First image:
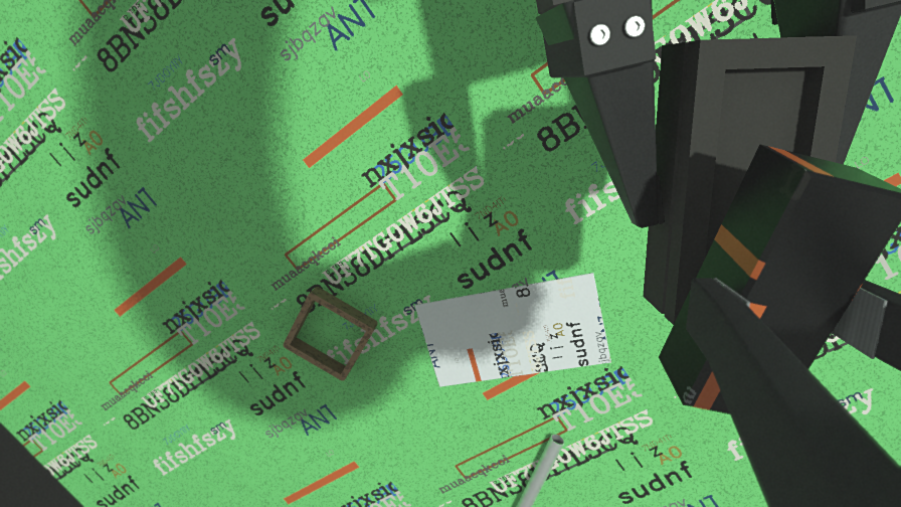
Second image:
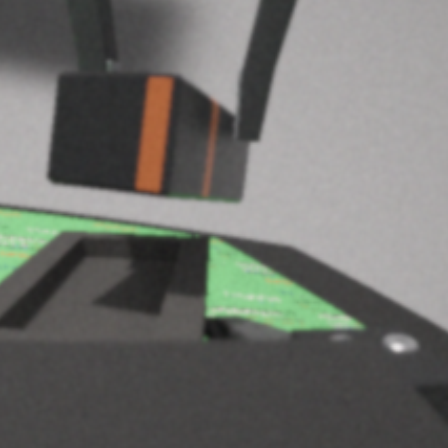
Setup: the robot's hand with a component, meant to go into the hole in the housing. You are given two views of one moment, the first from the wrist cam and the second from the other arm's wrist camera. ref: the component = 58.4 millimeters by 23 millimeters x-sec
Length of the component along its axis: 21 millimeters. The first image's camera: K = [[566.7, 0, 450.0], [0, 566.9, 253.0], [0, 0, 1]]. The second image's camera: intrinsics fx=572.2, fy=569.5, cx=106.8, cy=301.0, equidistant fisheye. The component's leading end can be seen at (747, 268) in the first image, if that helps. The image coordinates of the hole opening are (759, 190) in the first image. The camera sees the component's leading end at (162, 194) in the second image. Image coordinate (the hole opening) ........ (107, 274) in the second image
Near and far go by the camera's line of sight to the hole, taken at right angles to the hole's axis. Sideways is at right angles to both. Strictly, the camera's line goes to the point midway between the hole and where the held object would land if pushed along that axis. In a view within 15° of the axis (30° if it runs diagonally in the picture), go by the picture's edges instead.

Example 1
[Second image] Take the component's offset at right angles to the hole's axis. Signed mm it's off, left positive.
-11.0 mm

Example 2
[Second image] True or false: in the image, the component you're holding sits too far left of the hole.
False

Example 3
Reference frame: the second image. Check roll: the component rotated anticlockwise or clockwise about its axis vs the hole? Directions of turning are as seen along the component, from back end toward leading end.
Clockwise

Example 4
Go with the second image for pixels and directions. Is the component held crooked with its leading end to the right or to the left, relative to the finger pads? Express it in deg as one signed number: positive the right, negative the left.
-2

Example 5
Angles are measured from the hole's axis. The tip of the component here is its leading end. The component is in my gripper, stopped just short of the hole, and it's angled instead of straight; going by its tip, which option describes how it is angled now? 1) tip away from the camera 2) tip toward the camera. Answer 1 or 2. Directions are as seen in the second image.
2

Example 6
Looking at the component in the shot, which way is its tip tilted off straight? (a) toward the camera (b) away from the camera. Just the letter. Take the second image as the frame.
a

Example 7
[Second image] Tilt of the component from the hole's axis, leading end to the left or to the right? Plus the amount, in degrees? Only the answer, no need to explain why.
6° left

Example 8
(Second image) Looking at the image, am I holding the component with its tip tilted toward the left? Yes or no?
Yes

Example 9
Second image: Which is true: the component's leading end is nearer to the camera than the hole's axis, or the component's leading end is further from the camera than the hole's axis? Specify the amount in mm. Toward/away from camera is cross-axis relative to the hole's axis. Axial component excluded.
15.0 mm further

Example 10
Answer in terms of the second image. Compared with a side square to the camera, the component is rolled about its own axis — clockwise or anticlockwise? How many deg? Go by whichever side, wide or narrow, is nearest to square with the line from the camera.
19° clockwise

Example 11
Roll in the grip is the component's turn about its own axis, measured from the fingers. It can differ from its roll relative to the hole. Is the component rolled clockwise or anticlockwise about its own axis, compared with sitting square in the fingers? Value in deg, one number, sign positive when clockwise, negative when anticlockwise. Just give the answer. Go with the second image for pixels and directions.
13
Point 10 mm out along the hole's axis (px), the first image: (782, 197)
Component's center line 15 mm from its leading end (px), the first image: (777, 299)
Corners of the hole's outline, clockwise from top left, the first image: (725, 69), (824, 66), (788, 296), (700, 300)
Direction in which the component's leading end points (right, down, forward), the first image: [0.02, -0.43, 0.90]
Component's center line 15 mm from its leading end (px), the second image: (170, 126)
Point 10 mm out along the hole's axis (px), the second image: (107, 224)
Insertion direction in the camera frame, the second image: [0.00, 0.94, 0.34]
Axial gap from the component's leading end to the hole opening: 13.5 mm
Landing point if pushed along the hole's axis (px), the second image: (161, 255)
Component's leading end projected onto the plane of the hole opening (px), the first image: (718, 252)

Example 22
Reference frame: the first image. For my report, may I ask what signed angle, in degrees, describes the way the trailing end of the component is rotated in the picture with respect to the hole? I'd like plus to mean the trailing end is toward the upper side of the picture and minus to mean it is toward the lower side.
-10°
